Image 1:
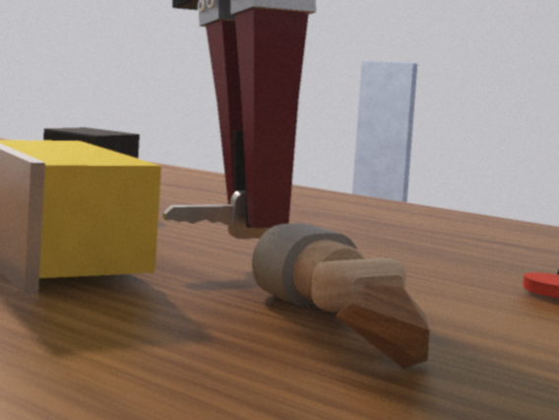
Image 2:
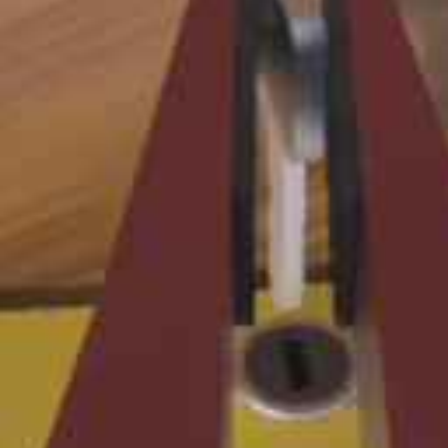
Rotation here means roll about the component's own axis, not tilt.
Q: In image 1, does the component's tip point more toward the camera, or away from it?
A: toward
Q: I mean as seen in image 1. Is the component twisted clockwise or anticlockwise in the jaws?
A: clockwise
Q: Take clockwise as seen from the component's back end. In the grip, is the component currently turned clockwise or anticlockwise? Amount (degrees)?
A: anticlockwise, 15°
